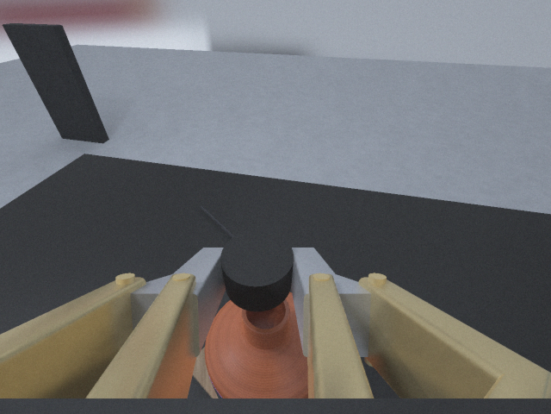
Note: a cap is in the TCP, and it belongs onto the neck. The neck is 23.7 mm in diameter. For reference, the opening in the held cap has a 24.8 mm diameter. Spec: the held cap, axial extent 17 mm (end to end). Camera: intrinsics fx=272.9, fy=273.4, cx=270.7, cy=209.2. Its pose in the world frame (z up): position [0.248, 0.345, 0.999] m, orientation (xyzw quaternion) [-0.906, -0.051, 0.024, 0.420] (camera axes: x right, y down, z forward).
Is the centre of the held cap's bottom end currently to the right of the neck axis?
no
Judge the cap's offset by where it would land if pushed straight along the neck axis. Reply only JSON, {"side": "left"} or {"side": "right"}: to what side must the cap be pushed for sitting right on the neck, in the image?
{"side": "right"}
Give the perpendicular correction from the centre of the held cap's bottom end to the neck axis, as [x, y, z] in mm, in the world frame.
[2.4, 2.5, 0.0]
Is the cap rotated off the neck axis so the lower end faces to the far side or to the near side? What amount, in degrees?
0°
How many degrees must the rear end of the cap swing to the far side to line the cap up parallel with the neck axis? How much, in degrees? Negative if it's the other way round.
0
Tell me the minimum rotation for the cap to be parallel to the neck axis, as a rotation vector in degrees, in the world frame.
[0, 0, 0]
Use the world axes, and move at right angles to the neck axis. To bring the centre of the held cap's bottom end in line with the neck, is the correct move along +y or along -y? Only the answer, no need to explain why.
+y
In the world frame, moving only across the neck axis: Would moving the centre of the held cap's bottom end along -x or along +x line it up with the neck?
+x
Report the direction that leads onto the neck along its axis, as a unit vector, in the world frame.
[0.00, 0.00, -1.00]
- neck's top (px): (265, 309)
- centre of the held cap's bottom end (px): (258, 281)
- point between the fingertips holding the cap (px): (258, 267)
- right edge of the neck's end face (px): (288, 308)
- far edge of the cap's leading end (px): (257, 255)
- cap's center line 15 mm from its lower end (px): (257, 258)
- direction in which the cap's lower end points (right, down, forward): [0.00, 0.76, 0.65]
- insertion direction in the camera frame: [0.00, 0.76, 0.65]
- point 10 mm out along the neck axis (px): (265, 298)
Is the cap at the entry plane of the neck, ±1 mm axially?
no
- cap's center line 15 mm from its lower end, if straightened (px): (257, 258)
